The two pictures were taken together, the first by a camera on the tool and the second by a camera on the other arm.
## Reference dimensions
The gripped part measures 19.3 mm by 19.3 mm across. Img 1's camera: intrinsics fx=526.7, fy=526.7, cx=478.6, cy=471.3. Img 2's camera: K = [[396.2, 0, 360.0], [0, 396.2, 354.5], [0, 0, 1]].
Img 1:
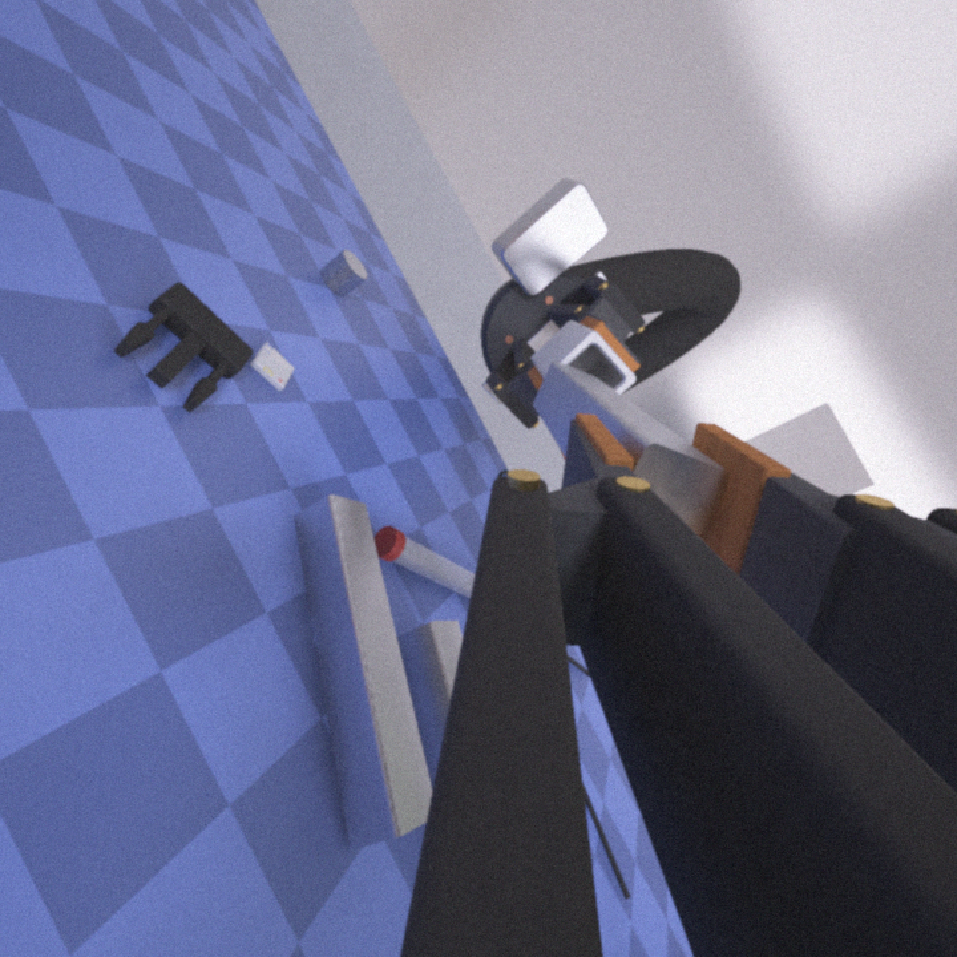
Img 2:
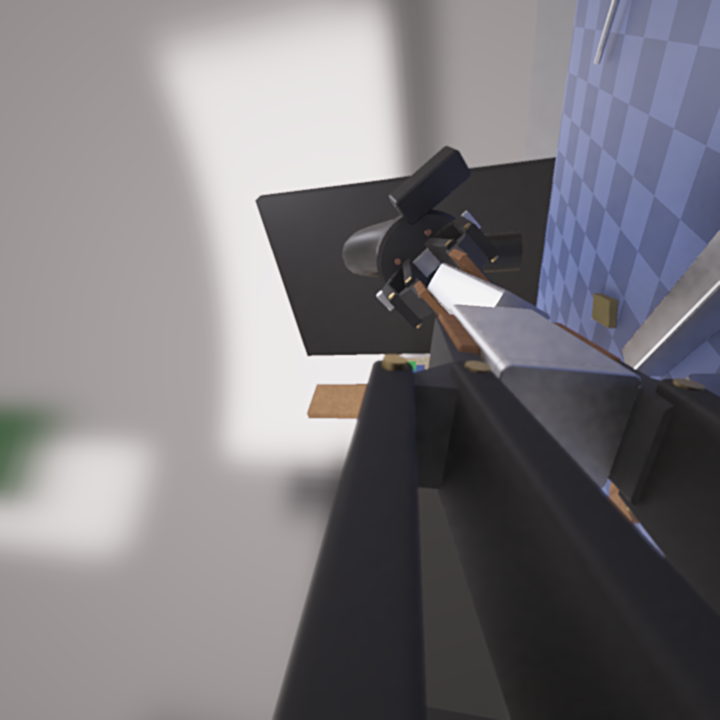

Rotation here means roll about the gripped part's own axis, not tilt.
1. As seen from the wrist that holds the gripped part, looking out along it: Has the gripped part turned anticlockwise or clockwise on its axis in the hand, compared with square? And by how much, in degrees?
clockwise, 18 deg
